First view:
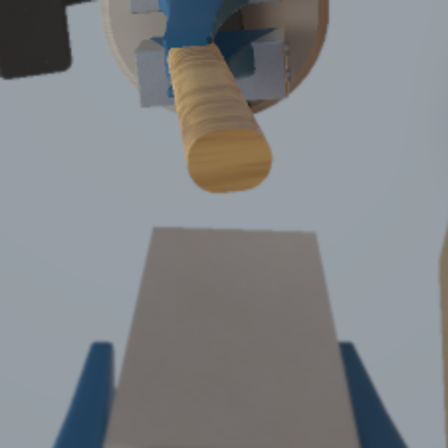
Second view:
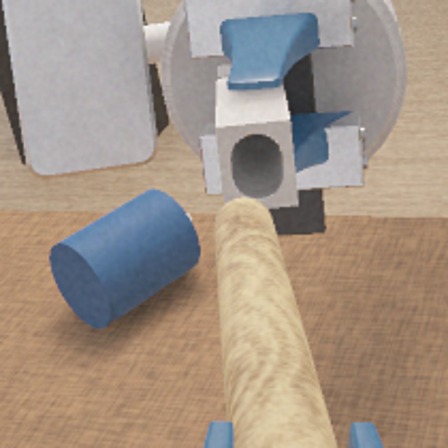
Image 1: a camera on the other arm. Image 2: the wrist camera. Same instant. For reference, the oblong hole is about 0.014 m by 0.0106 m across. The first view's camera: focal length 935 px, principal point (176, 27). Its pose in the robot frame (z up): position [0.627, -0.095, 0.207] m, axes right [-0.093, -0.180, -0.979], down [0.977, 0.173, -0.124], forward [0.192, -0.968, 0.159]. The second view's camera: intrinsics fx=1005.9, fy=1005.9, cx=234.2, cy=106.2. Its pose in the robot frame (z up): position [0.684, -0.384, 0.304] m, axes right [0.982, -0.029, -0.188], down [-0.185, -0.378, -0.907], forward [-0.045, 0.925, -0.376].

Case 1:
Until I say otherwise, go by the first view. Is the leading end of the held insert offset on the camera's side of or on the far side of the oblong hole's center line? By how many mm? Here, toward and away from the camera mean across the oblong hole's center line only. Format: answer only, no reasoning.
camera's side, 3.3 mm
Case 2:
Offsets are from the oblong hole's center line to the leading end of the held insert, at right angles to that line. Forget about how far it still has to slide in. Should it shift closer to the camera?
No
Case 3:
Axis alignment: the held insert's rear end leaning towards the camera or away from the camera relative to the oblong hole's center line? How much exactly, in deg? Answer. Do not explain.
away, 3°
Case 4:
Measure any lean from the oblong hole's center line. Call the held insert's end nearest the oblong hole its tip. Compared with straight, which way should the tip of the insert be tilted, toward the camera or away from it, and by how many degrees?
Away from the camera, 3°
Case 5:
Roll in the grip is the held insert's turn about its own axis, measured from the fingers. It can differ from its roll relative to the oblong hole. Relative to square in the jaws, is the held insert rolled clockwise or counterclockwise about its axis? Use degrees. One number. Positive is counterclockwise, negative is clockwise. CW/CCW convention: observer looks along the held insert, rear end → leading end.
0
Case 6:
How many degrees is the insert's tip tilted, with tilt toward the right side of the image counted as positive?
6°
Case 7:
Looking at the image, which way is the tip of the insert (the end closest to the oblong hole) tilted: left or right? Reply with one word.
right
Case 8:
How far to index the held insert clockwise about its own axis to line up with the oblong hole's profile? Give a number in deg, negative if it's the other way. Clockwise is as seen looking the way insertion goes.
-6
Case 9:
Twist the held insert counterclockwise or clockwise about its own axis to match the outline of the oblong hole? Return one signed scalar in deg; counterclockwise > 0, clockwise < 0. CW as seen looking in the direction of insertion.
6
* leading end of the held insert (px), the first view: (229, 161)
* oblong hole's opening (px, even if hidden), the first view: (232, 291)
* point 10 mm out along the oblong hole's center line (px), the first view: (233, 255)
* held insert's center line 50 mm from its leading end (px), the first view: (206, 92)
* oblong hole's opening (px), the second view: (257, 166)
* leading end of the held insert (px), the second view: (243, 235)
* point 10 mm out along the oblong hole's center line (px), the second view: (258, 183)
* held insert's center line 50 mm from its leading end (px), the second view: (264, 354)
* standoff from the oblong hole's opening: 36.8 mm
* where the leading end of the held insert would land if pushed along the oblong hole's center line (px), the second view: (240, 165)
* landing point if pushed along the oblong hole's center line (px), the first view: (226, 264)
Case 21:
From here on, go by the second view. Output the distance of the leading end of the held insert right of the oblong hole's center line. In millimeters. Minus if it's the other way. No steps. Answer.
-3.4
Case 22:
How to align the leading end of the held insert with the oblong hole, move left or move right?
right
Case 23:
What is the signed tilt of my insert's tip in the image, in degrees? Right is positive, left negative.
-2°
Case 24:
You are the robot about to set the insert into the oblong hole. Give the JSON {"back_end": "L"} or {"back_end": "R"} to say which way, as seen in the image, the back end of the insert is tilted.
{"back_end": "R"}
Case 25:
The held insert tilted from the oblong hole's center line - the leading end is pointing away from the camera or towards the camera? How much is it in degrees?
away, 6°
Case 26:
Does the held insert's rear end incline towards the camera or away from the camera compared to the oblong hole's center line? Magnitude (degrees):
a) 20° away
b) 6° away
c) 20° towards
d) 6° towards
d
